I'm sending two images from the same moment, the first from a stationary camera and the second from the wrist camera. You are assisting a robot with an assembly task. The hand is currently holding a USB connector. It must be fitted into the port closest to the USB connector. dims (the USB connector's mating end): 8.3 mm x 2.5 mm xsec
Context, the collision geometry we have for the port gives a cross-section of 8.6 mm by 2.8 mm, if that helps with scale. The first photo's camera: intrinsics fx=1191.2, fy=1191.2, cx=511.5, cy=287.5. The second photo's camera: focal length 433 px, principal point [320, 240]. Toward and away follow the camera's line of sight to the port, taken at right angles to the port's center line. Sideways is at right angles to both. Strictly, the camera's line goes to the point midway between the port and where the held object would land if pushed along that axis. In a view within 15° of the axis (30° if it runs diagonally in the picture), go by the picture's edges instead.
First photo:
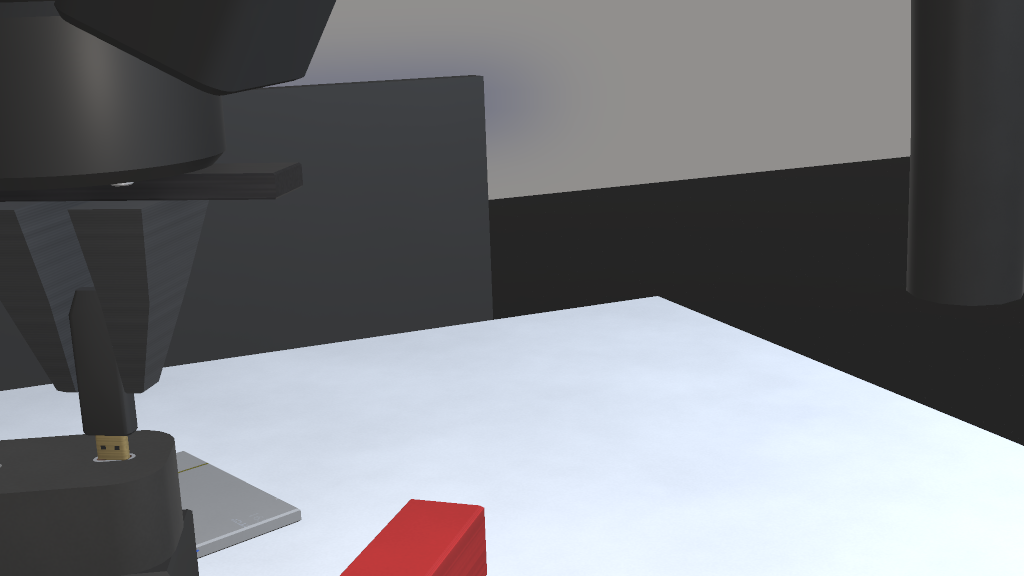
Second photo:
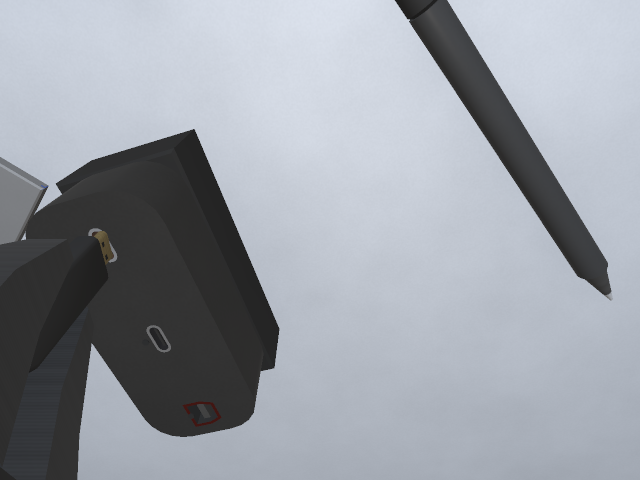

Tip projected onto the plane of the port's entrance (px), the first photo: [114, 459]
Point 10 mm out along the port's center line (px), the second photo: [84, 265]
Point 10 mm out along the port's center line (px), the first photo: [109, 420]
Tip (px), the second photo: [105, 244]
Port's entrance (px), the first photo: [114, 457]
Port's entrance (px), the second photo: [103, 245]
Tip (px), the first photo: [114, 458]
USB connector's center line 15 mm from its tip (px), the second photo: [76, 276]
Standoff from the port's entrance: 0.2 mm
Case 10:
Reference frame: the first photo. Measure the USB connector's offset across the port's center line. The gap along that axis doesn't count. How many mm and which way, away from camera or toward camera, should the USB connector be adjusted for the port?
0.9 mm away from the camera.
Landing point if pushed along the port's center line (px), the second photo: [105, 244]
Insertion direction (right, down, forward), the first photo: [0.03, 0.97, 0.23]
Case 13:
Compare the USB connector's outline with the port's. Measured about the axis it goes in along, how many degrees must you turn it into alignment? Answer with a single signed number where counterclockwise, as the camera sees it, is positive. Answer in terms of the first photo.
+16 degrees
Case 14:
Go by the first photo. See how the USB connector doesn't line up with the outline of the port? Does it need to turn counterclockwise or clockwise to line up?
counterclockwise
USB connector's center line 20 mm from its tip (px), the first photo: [104, 382]
